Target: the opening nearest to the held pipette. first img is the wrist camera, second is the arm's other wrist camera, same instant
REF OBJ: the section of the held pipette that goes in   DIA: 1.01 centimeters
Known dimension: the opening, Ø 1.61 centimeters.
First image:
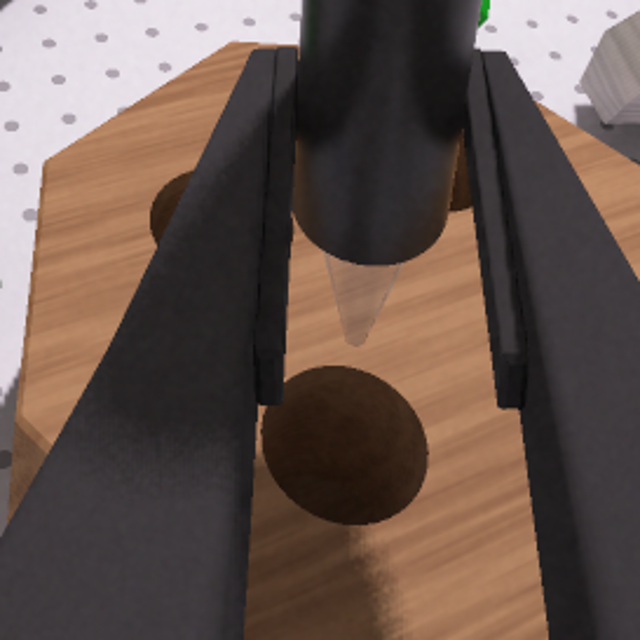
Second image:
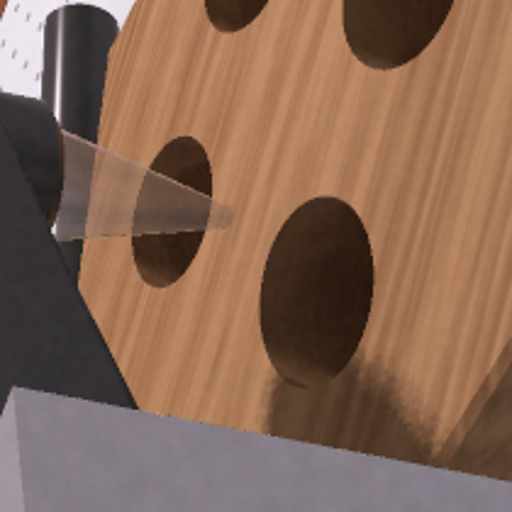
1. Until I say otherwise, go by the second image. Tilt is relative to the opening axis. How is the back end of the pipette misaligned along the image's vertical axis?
Tilted down
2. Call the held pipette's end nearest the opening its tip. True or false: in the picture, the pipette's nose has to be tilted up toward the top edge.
False
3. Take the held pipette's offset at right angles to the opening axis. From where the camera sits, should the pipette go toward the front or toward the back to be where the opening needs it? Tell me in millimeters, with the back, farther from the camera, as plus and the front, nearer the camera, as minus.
-5.3 mm
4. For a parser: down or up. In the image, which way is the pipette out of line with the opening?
up
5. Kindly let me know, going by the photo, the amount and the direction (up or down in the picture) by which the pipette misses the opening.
Up, 3.5 mm
